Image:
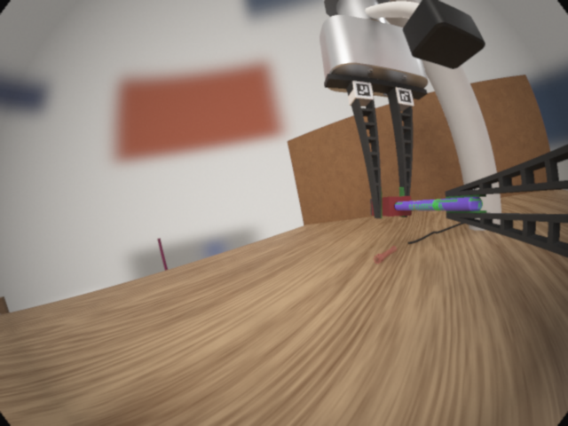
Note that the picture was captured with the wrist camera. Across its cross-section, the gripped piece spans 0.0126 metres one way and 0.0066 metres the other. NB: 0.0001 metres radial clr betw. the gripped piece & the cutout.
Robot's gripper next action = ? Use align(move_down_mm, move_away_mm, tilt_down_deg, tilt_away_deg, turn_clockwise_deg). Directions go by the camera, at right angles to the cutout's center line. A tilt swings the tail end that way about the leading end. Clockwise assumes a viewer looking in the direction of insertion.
align(0.0, -0.1, 0, 0, 0)

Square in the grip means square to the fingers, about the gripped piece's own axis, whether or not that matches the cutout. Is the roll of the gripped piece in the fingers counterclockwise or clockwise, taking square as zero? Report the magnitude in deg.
0.0°
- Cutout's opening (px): (400, 206)
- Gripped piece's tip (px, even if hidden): (401, 206)
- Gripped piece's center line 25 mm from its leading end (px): (418, 205)
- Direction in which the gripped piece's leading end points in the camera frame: [-0.01, -0.01, 1.00]
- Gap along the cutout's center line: 0.2 mm
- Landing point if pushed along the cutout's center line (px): (400, 206)
